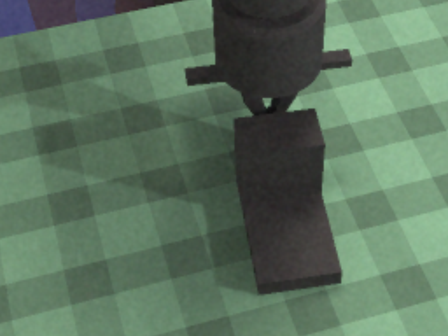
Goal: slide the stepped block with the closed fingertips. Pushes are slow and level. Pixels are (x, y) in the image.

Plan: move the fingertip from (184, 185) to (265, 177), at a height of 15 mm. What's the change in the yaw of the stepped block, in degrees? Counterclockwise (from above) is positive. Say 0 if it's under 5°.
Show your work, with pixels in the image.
In the image, it goes mostly right.
The center of mass is at (282, 186). Projected to the push's height, it's at (281, 192).
The push's line passes above the center of mass.
Pushing right, above the center of mass, turns it clockwise.
Answer: -22
